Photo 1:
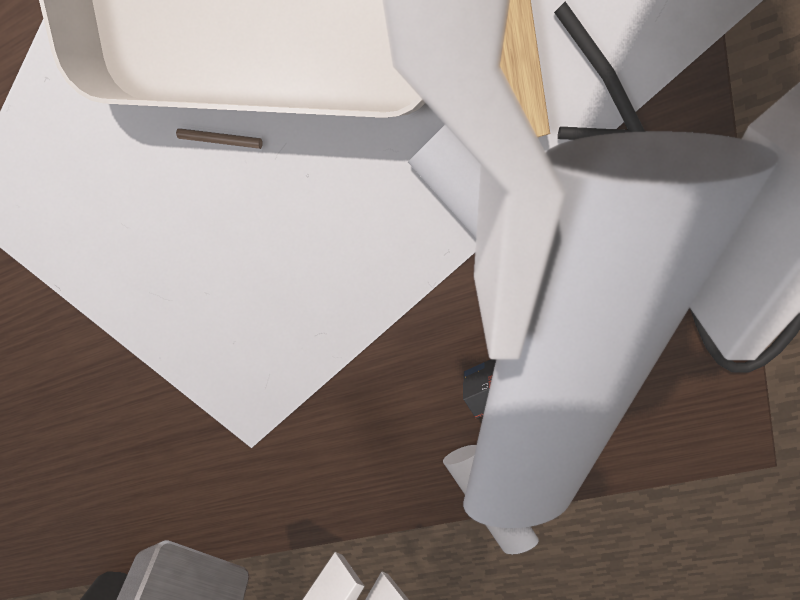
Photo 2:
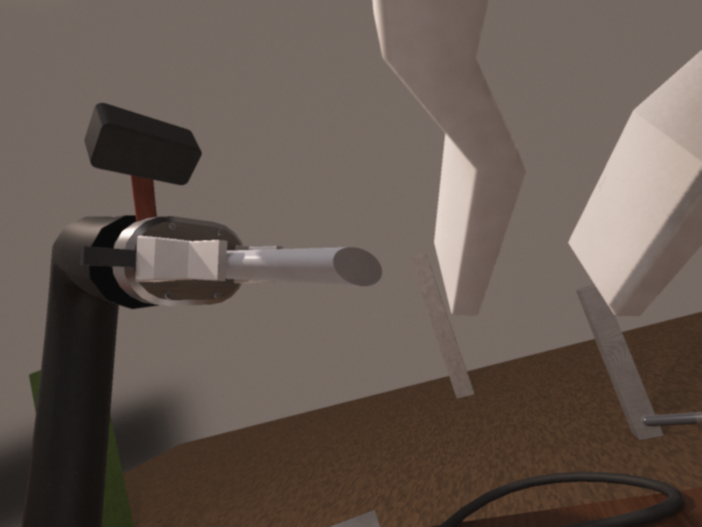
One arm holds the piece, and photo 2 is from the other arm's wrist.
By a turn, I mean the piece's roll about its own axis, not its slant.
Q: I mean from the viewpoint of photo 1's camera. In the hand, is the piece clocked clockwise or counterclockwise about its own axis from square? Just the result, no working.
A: Counterclockwise
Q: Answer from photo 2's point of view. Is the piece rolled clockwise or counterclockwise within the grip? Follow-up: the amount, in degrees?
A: 8° clockwise
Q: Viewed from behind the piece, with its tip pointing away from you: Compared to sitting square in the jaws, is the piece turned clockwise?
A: No
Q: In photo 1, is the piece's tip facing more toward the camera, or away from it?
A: Away
